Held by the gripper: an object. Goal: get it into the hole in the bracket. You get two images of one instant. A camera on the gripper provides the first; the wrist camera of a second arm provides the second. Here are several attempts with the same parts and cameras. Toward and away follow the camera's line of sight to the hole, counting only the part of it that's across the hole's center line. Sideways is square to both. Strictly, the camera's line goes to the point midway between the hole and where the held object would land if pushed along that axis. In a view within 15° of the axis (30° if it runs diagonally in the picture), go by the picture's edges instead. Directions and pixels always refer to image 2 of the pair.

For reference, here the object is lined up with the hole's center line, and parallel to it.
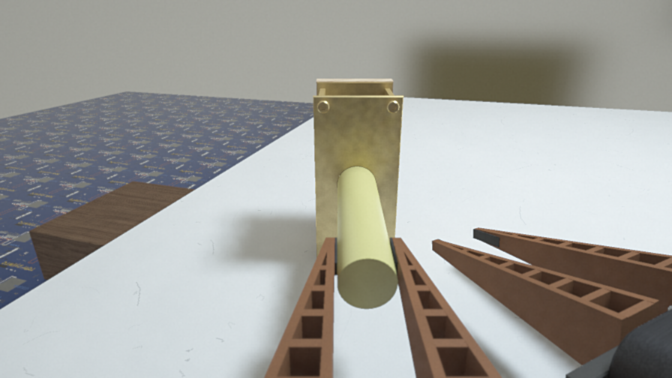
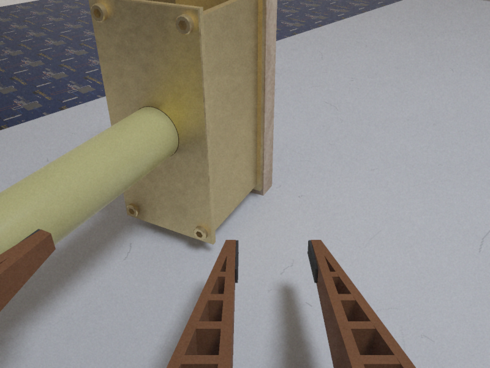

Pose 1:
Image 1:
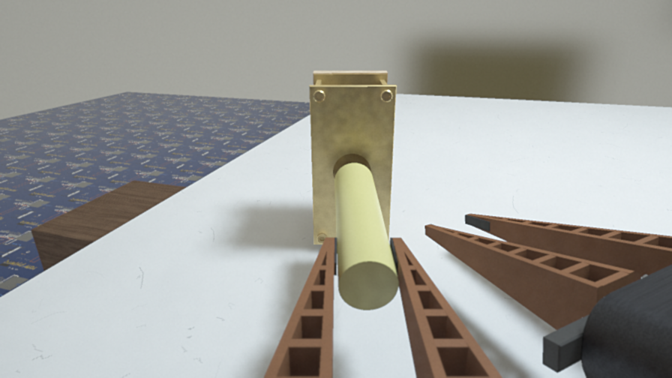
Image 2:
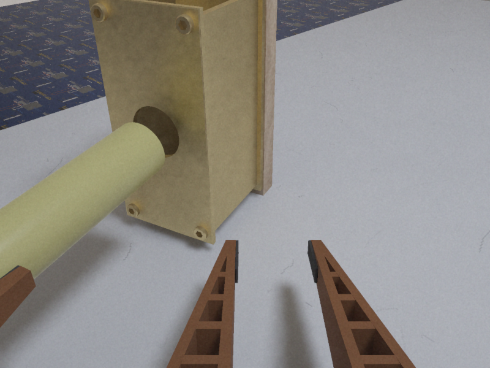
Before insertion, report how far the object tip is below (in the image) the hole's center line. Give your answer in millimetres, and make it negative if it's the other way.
2
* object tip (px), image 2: (141, 148)
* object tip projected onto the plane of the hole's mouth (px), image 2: (157, 136)
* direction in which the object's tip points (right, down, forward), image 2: [0.44, -0.52, 0.73]

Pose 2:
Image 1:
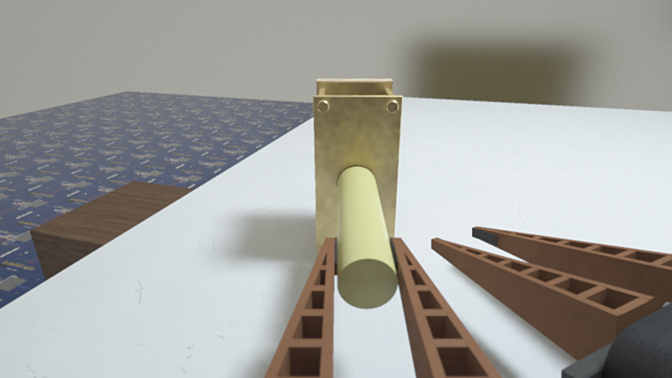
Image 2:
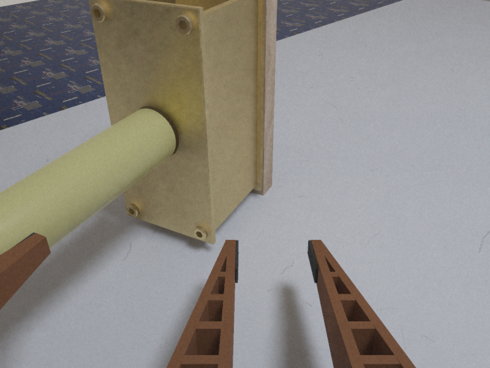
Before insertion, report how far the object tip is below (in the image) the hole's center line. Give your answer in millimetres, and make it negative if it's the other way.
0
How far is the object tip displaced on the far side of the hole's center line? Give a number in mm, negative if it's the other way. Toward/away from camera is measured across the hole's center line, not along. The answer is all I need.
0
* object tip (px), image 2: (152, 134)
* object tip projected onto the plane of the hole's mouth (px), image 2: (155, 132)
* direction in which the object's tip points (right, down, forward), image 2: [0.46, -0.49, 0.74]
